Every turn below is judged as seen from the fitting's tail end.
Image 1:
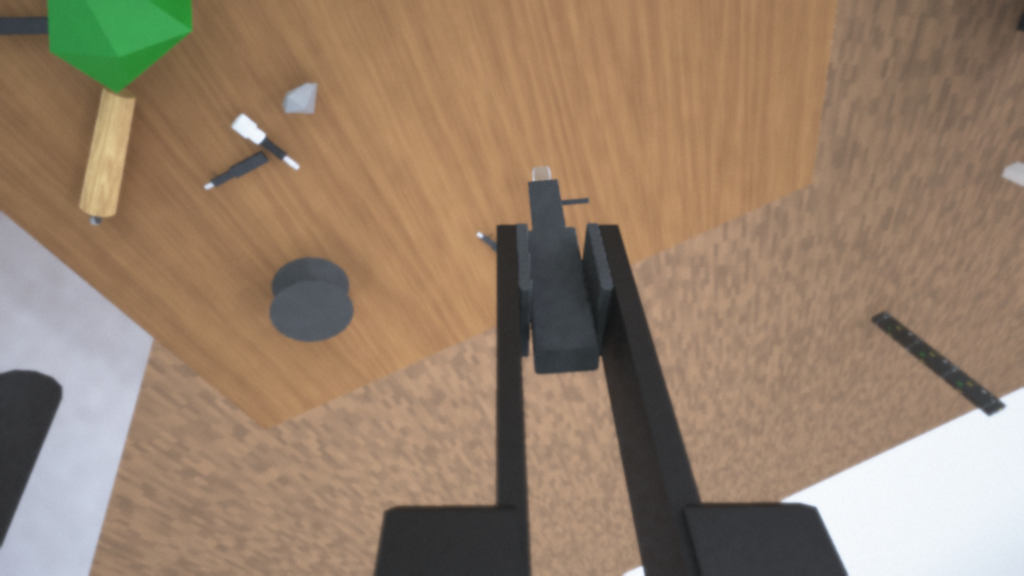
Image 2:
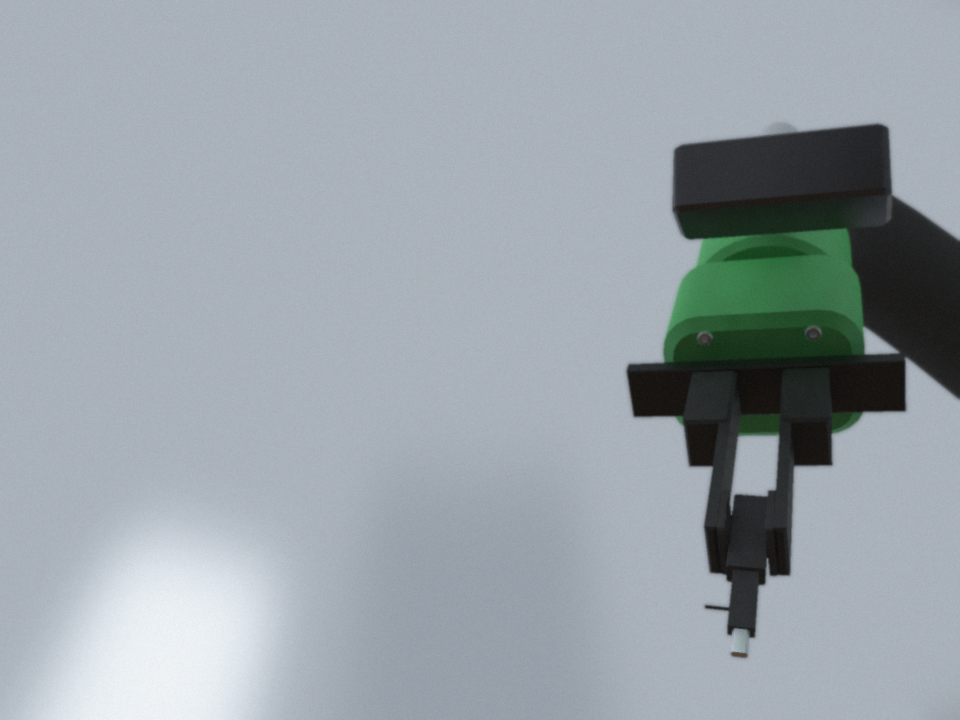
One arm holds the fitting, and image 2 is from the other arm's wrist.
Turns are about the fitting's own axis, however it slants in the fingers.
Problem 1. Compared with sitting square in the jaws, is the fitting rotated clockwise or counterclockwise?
Counterclockwise

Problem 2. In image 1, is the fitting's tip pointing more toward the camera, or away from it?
Away

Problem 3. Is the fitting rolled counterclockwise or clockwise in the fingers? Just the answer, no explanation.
Counterclockwise
